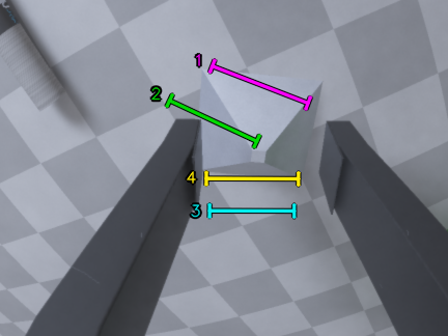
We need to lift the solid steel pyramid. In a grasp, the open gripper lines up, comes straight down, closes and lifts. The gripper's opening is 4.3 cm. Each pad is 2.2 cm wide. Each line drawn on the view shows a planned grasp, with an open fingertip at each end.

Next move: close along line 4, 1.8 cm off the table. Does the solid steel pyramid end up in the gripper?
No.
